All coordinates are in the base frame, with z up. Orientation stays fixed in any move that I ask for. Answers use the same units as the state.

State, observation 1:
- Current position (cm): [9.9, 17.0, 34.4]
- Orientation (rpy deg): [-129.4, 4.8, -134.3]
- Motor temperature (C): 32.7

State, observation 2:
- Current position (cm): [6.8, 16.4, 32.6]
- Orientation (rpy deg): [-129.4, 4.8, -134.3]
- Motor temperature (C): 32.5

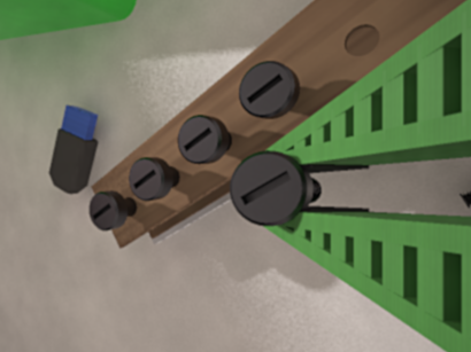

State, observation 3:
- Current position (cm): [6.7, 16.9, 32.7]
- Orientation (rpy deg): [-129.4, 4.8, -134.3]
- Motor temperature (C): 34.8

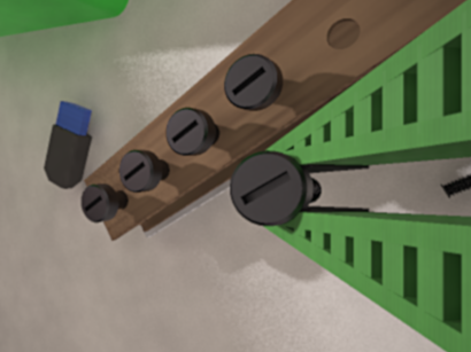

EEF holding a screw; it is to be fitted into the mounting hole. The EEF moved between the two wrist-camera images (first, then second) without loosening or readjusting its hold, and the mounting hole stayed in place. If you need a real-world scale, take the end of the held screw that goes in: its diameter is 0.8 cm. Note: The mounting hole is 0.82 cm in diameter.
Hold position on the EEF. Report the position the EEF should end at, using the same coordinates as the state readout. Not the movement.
[6.7, 16.9, 32.7]

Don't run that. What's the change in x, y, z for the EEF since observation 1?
[-3.2, -0.1, -1.7]

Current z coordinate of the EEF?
32.7
